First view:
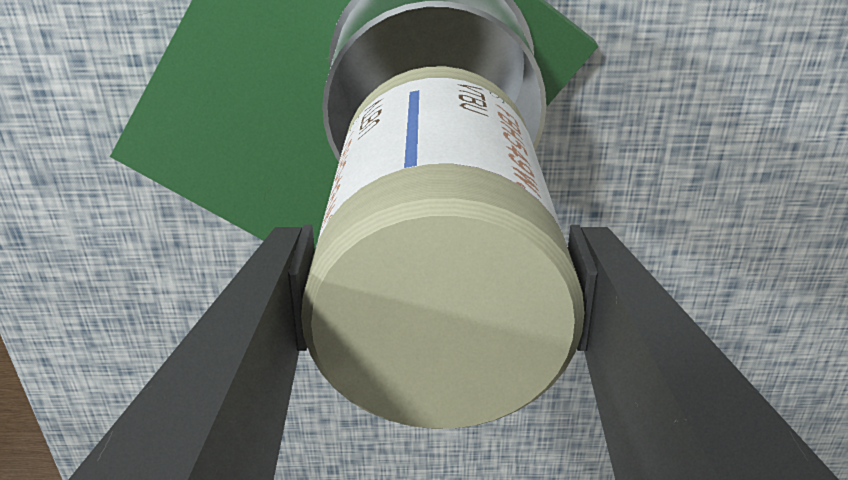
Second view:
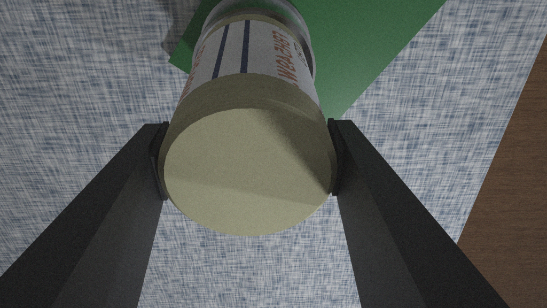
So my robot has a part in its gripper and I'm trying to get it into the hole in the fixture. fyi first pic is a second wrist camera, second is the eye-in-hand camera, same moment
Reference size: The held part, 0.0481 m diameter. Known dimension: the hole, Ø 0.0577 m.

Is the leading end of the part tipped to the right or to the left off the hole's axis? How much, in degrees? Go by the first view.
right, 0.7°
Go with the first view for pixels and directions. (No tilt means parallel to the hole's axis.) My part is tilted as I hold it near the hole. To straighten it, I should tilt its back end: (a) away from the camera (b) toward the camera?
a
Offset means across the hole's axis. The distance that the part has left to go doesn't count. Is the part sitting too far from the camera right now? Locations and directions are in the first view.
Yes
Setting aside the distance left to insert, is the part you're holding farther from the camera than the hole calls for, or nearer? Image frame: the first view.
Farther
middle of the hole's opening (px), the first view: (434, 115)
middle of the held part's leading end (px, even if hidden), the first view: (437, 155)
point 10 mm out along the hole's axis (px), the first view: (435, 130)
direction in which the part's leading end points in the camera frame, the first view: [0.00, -0.50, 0.87]
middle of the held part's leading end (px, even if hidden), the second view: (251, 68)
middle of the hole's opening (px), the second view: (254, 73)
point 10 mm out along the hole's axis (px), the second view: (253, 80)
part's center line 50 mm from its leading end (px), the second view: (250, 128)
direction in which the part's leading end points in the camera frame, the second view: [-0.04, -0.59, 0.80]
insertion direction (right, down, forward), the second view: [-0.02, -0.55, 0.84]
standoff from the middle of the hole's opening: 11.7 mm
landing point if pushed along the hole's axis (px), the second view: (252, 60)
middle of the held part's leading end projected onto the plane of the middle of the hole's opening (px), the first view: (436, 137)
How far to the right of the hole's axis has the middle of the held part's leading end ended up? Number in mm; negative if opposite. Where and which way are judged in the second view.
-1.2
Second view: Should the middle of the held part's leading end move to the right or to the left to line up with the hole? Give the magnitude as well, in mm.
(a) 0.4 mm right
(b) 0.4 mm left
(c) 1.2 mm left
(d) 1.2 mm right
d
